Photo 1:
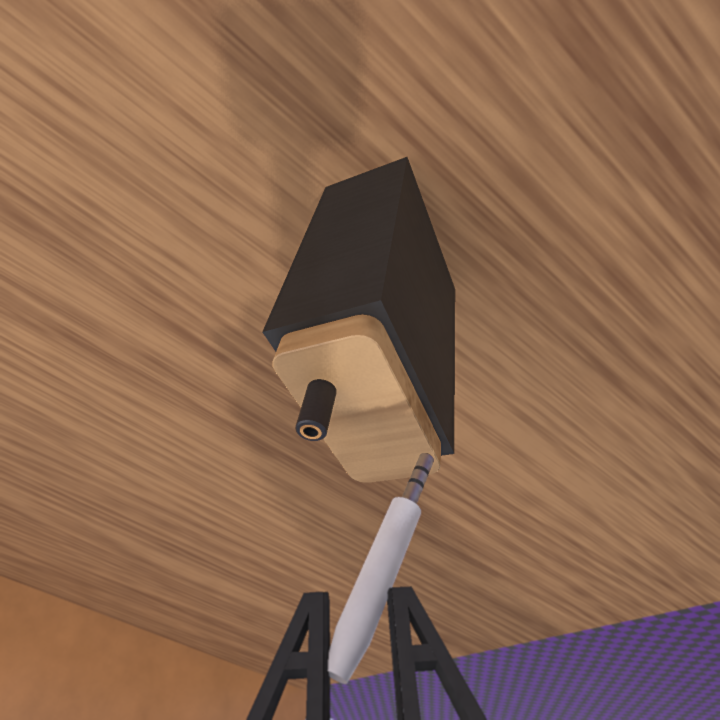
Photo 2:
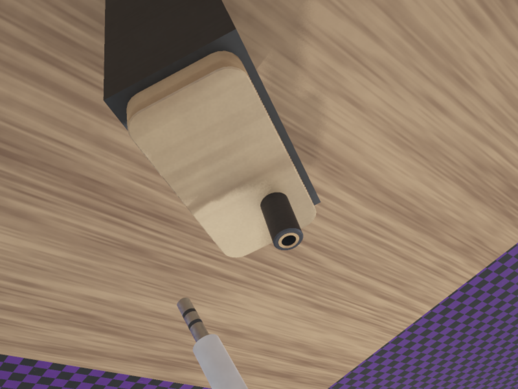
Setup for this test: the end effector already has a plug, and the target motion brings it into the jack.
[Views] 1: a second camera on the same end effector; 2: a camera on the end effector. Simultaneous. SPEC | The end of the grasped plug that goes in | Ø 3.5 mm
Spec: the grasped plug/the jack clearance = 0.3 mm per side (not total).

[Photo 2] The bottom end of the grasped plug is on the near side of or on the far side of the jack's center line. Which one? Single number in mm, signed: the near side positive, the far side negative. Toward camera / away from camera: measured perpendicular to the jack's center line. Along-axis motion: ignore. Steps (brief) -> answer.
Photo 2: tip at (182, 301), jack at (288, 240)
Photo 1: tip at (427, 456), jack at (310, 431)
Let g be the gap along the axis, d the offset away from photo 2's camera, and s the offset to the right in photo 2
s ≈ -30.1 mm
In photo 2 it looks 4.6 mm out along the axis: 0.76 g + 0.64 d + 0.1 s = 4.6
In photo 1 it looks -1.2 mm out along the axis: 0.8 g - 0.57 d + 0.21 s = -1.2
Solving: g = 8.1 mm, d = 2.3 mm
So: -2.3
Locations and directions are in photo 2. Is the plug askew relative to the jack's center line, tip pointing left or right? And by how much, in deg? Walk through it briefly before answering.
Tip at (182, 301)
20 mm back along its center line: (217, 365)
If it were straight, that would be at (193, 375)
The difference has a component of 25.5 px right
At about 4.61 px/mm, that's 25.5 / 4.61 = 5.5 mm
Its tail end leans asin(5.5 / 20) = 16° that way, so its tip points left
So: 16° left
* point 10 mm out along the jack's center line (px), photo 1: (302, 464)
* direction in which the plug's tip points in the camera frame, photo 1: [0.41, -0.64, 0.65]
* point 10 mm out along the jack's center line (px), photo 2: (299, 269)
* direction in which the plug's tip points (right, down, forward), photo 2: [-0.49, -0.56, 0.67]
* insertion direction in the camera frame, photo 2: [-0.23, -0.64, 0.73]
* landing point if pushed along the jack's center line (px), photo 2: (179, 276)
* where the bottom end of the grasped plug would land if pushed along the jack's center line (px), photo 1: (429, 428)
